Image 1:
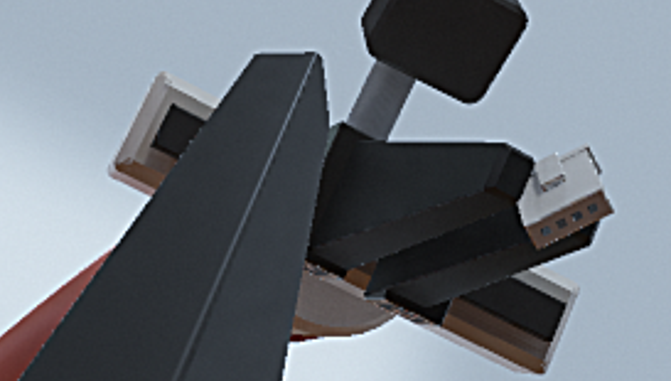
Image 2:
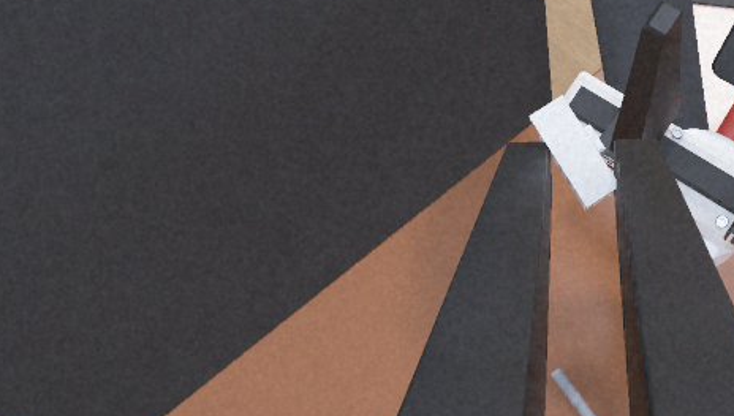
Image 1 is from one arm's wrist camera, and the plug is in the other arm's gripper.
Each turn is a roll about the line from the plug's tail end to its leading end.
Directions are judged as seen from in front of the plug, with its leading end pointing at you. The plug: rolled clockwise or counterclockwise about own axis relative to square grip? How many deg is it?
Clockwise, 31°

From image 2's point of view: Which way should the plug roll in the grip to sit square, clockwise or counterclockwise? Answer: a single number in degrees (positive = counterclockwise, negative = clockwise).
-31

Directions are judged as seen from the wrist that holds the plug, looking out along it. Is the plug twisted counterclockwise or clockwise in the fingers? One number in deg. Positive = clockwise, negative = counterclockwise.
-31

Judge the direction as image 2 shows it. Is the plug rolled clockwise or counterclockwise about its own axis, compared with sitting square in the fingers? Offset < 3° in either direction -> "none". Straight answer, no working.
Counterclockwise
